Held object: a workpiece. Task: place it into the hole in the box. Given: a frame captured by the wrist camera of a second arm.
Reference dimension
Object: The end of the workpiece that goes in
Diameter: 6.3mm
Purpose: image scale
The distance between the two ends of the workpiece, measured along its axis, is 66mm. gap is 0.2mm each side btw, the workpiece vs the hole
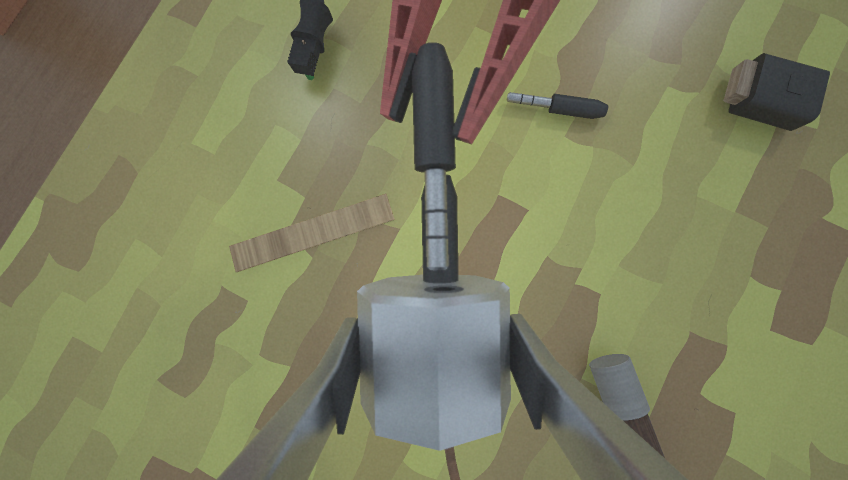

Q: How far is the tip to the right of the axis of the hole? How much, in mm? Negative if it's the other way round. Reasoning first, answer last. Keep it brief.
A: Tip at (437, 269), hole at (443, 289)
Gap along the axis ≈ 6.0 mm
Pushed straight in, it lands at (438, 290)
Its miss has a component of 5.5 px to the left
Scale that way ≈ 3.38 px/mm
Offset = 5.5 / 3.38 = 1.6 mm
=> -1.6
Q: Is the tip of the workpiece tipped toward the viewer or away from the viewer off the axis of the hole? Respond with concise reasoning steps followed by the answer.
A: Tip at (437, 269)
50 mm back along its center line: (433, 101)
If it were straight, that would be at (434, 96)
The difference has a component of 4.7 px away from the viewer
At about 1.22 px/mm, that's 4.7 / 1.22 = 3.9 mm
Its back end leans asin(3.9 / 50) = 4° that way, so its tip points toward the viewer
=> Toward
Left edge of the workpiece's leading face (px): (430, 269)
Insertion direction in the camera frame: [0.02, 1.00, 0.05]
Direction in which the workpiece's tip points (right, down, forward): [0.03, 1.00, -0.03]
